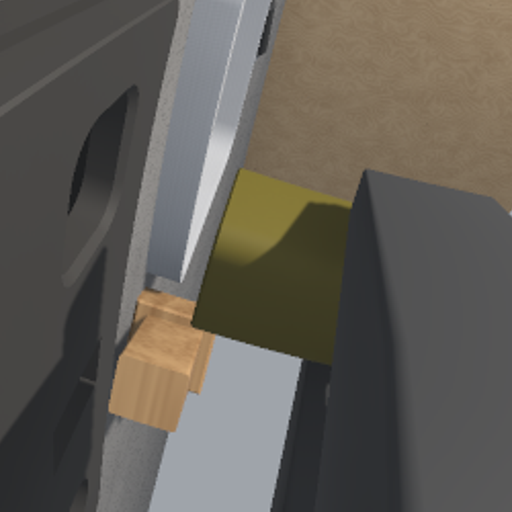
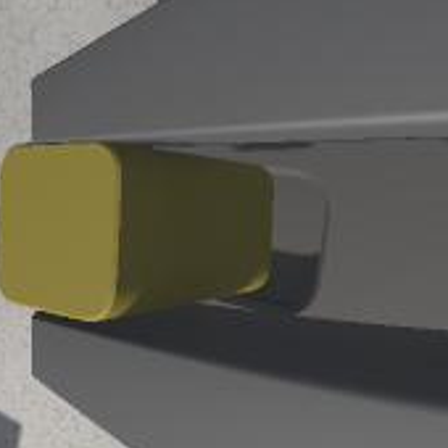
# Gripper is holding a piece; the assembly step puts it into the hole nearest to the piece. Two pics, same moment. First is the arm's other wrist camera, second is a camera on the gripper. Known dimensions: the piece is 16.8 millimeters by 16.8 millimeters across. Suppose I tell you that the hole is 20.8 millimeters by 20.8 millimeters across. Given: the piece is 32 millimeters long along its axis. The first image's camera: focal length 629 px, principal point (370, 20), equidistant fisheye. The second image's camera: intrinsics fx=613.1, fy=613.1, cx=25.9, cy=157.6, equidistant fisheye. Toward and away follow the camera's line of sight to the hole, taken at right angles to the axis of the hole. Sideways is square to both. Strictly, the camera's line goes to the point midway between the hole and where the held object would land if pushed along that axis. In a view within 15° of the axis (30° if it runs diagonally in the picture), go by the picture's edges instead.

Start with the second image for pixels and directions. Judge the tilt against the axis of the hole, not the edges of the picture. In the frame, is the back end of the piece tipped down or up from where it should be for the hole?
up
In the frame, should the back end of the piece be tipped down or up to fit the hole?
down
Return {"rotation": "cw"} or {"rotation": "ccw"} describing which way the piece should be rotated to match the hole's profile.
{"rotation": "cw"}
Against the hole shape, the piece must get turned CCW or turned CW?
CW
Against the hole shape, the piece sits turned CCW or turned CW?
CCW
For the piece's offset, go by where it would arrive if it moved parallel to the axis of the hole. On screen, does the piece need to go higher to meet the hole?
No
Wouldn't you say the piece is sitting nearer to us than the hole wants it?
Yes
